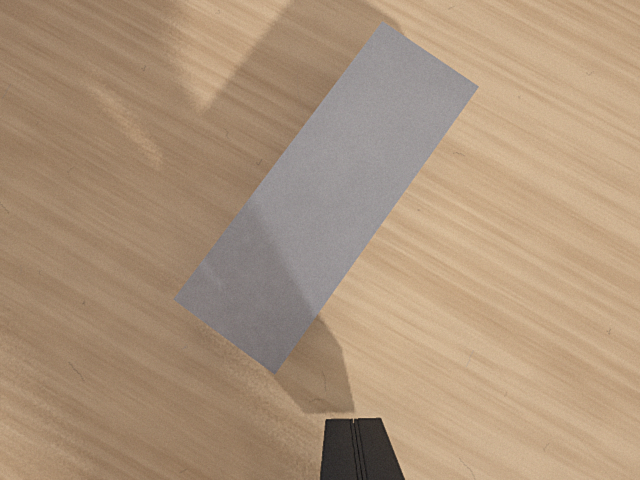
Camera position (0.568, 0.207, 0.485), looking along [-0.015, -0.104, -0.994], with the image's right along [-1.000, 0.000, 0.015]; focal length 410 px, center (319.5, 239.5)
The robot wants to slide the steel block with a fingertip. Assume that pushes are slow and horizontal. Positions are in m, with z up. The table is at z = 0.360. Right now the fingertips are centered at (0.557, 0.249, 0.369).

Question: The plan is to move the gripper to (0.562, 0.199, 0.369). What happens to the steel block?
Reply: It slides, and turns clockwise by about 15° (seen from above).

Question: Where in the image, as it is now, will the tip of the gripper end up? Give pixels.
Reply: (333, 253)

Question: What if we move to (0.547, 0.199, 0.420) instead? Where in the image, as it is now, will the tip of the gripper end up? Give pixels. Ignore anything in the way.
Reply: (443, 232)
